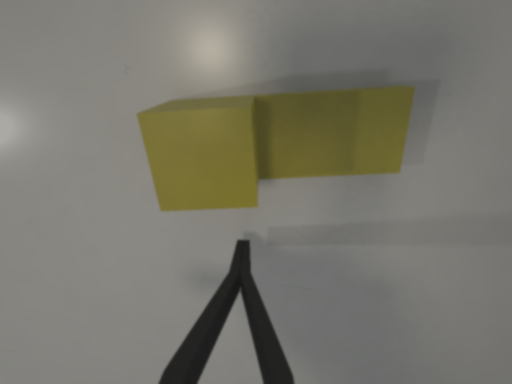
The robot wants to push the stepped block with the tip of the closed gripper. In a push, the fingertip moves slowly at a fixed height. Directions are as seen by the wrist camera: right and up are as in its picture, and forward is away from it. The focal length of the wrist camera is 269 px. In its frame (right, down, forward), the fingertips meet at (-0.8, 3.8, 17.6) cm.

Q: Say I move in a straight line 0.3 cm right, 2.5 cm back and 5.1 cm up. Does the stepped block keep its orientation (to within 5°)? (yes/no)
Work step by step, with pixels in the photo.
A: The push goes from (243, 249) to (247, 168).
In the photo, it goes mostly up.
The center of mass is at (247, 144).
The push's line passes through the center of mass.
Pushing up, through the center of mass, slides it with almost no turn.
Answer: yes
